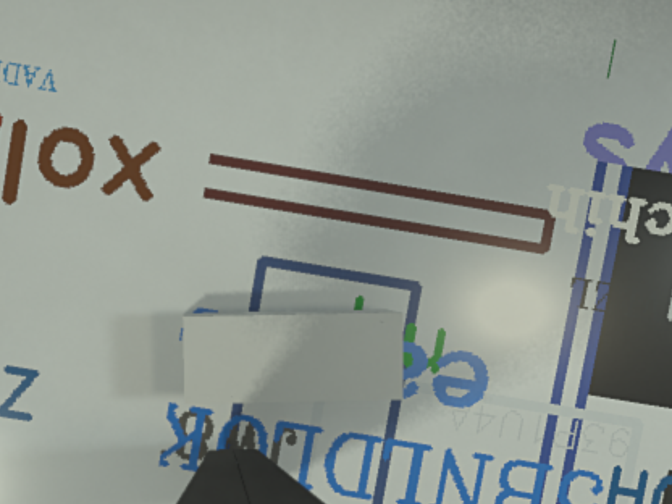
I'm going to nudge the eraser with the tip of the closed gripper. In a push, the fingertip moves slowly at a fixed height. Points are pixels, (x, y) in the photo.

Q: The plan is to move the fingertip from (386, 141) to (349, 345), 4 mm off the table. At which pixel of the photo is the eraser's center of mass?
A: (289, 354)

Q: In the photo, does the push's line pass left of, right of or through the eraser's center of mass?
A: Right of it

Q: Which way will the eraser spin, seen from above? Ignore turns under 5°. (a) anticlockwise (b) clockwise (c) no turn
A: b
